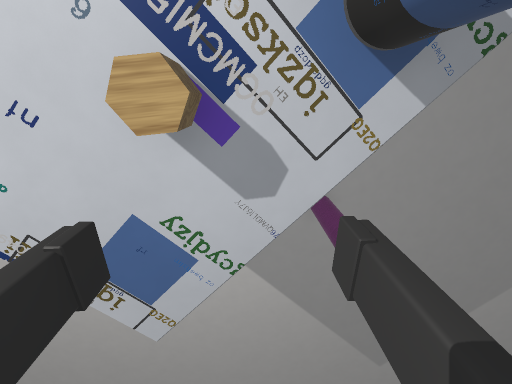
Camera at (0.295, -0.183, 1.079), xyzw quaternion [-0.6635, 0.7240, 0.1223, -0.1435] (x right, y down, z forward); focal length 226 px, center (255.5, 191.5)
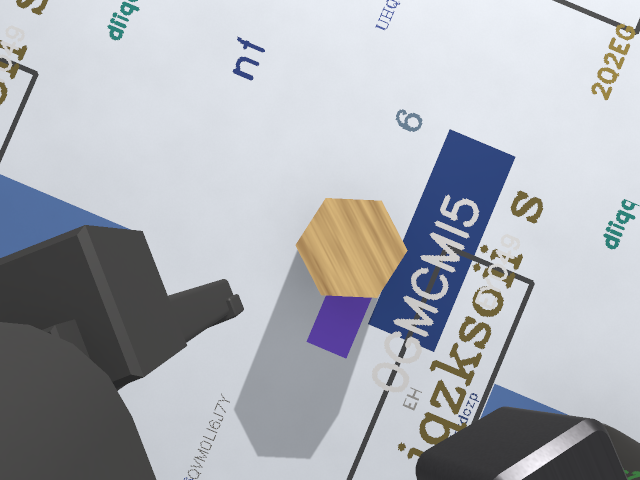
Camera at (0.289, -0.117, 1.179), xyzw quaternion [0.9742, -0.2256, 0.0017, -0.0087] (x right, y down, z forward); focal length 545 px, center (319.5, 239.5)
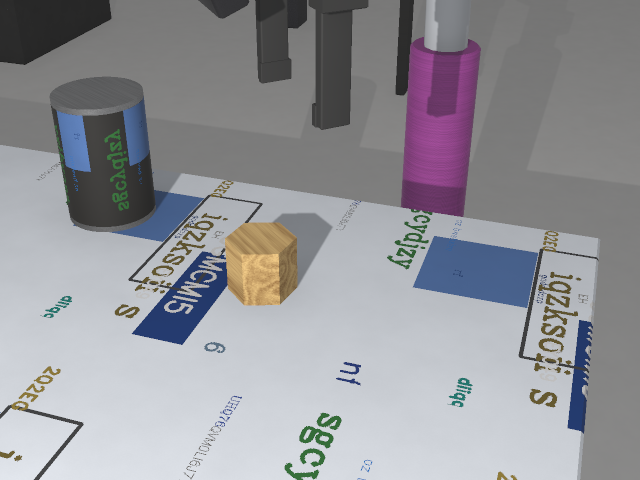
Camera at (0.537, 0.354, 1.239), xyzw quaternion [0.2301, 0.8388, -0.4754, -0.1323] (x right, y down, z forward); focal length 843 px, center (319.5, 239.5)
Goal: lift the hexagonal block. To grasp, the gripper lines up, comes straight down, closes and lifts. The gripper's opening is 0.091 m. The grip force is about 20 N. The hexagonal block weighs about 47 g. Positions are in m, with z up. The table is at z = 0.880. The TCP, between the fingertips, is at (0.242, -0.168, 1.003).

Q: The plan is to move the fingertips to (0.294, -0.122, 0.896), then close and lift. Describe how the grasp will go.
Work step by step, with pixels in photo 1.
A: Open fingertips: (101, 110) and (225, 110)
Their height above the table: 0.016 m
Way in: clear.
The fingers overlap it by 0.028 m from their tips.
Width at the pads: 0.051 m
Once gripped, the pads press on it head-on.
Weight: about 47 g
Center of mass: (159, 97), 0.009 m horizontally from the middle of where it's gripped
The pads can hold that.
Answer: It's held firmly, and lifts cleanly.
